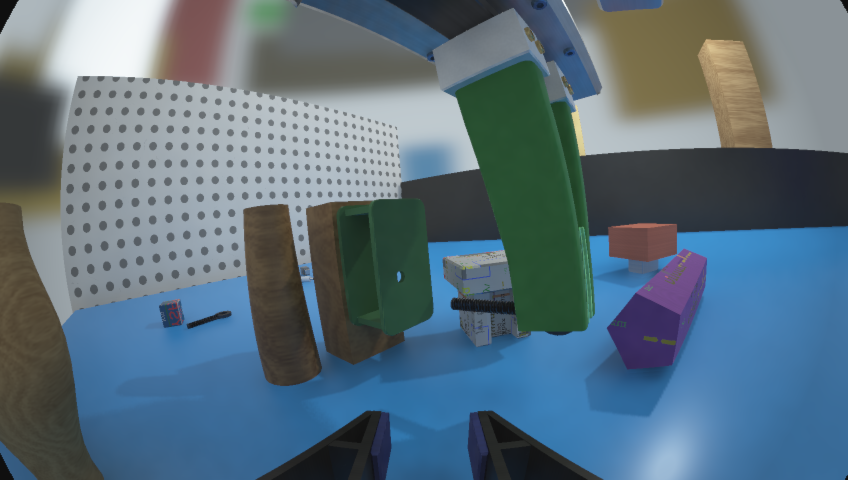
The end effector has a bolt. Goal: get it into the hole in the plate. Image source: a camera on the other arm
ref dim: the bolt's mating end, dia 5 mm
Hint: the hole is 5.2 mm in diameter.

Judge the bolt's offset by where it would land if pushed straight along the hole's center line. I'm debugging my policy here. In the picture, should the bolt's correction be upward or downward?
Upward

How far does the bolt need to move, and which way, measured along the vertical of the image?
8.6 mm toward the top

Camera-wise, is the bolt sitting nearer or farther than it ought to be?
farther

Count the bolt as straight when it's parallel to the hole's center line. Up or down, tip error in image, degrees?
Down 2°

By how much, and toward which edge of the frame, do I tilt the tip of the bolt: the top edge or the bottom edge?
2° toward the top edge

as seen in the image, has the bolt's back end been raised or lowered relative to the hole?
it's been raised.

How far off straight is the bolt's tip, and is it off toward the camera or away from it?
5°, toward the camera

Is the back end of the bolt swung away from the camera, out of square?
Yes
